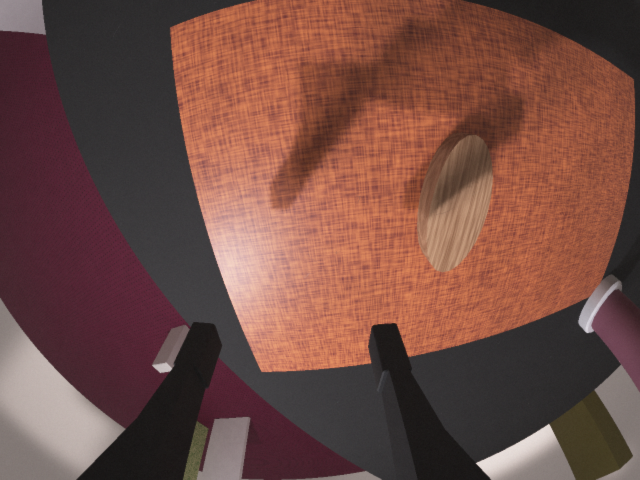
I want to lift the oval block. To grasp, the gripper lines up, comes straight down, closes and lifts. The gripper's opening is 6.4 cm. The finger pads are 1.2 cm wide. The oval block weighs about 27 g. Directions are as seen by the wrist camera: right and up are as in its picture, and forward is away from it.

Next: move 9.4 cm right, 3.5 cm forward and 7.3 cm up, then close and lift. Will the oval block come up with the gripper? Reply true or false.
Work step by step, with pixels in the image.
Open fingertips: (410, 182) and (498, 189)
Their height above the table: 0.8 cm
Way in: clear.
The fingers overlap it by 0.8 cm from their tips.
Width at the pads: 4.0 cm
Once gripped, the pads press on it about 5° from head-on.
Weight: about 27 g
Center of mass: (454, 204), 1.1 cm horizontally from the middle of where it's gripped
The pads can hold that.
Answer: true

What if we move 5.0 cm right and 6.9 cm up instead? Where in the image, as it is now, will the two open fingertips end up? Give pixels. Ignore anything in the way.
(336, 169) and (474, 177)

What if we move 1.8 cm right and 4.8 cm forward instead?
(277, 309) and (384, 306)

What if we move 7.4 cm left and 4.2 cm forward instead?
(144, 301) and (229, 308)

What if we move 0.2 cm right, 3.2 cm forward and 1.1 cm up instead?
(243, 295) and (363, 295)
